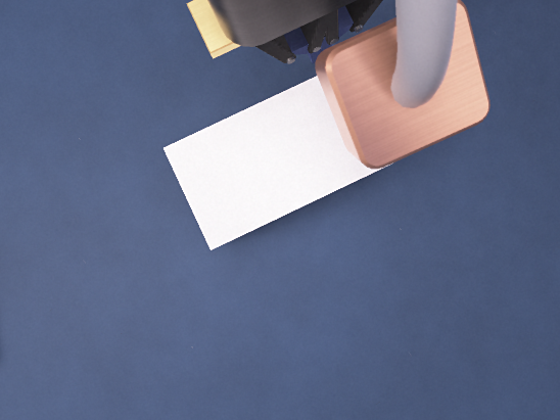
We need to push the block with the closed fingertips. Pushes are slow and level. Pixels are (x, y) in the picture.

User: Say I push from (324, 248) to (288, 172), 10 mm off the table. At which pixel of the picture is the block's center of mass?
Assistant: (282, 159)

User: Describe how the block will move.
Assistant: It slides along with almost no turn.
